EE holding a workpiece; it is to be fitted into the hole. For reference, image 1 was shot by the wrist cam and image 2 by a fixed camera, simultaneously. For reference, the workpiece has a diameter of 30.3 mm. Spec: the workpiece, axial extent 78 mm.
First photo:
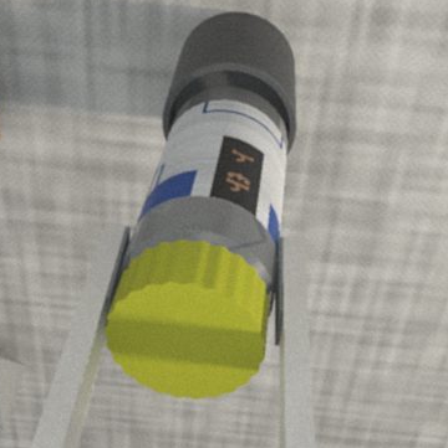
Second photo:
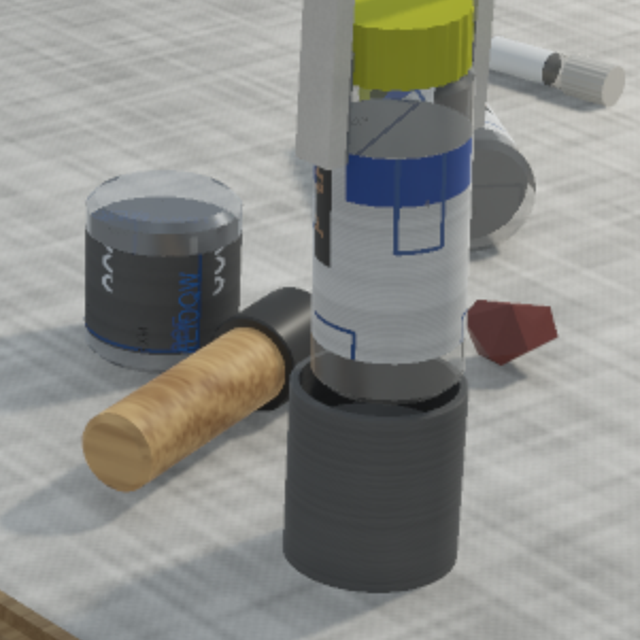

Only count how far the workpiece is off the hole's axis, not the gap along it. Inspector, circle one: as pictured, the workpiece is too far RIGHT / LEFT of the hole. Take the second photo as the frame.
Right

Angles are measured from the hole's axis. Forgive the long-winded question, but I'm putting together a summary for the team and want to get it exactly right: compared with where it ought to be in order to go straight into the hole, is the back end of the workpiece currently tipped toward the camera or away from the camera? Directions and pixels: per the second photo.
Toward

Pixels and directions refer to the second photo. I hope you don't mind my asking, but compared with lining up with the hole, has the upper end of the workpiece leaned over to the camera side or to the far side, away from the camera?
Camera side

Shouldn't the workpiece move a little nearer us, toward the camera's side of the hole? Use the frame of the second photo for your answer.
No

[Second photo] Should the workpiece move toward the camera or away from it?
away

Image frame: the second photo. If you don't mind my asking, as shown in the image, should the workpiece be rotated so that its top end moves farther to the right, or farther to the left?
Its top end should move 2° farther to the right.

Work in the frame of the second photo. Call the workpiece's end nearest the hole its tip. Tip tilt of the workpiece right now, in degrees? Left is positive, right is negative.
-2°
